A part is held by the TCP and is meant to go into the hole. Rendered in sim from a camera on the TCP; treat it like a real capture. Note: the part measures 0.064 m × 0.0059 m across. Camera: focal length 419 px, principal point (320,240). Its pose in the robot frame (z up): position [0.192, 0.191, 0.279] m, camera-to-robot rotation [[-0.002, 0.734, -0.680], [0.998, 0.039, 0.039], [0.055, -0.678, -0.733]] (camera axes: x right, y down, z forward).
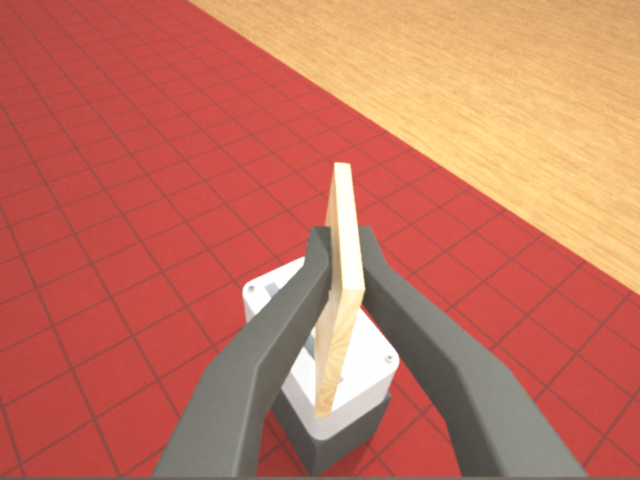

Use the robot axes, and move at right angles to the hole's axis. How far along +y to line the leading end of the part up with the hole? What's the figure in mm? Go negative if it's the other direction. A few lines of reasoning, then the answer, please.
Move right ≈ -10.2 mm, along [0.05, 1.00, 0.00]
Move farther from the camera ≈ 14.4 mm, along [-1.00, 0.05, 0.00]
y: -10.2 × 1.0 + 14.4 × 0.05 = -9.5 mm
=> -9.5
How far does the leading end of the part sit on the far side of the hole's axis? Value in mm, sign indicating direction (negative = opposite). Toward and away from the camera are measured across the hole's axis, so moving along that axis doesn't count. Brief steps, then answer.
Lower end at (321,347), hole at (300,329)
Gap along the axis ≈ 10.1 mm
Pushed straight in, it lands at (319,357)
Its miss has a component of 27.2 px closer to the camera
Scale that way ≈ 1.89 px/mm
Offset = 27.2 / 1.89 = 14.4 mm
=> -14.4
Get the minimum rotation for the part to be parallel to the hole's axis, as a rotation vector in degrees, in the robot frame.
[3, 5, 0]
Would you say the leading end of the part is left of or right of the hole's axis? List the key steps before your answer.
Lower end at (321,347), hole at (300,329)
Gap along the axis ≈ 10.1 mm
Pushed straight in, it lands at (319,357)
Its miss has a component of 21.5 px right
Scale that way ≈ 2.1 px/mm
Offset = 21.5 / 2.1 = 10.2 mm
=> right
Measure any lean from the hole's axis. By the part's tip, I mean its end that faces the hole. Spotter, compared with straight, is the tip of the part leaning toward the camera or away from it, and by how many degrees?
Toward the camera, 6°
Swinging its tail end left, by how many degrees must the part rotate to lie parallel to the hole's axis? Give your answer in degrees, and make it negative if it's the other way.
3
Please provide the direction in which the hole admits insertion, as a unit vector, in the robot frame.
[0.00, 0.00, -1.00]
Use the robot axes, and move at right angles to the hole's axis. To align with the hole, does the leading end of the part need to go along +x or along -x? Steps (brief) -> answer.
Move right ≈ -10.2 mm, along [0.05, 1.00, 0.00]
Move farther from the camera ≈ 14.4 mm, along [-1.00, 0.05, 0.00]
x: -10.2 × 0.05 + 14.4 × -1.0 = -14.9 mm
=> -x
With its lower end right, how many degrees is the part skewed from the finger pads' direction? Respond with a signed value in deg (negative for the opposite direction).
-6
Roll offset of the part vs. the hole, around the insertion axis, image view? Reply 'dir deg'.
cw 33
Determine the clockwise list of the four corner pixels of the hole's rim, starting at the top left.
(262,285), (273,280), (345,379), (332,387)
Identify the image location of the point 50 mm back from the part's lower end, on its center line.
(336,269)
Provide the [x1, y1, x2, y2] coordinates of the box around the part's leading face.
[314, 292, 329, 417]
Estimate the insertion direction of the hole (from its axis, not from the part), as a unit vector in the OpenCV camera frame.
[-0.05, 0.68, 0.73]
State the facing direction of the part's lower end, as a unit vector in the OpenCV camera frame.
[-0.11, 0.74, 0.66]
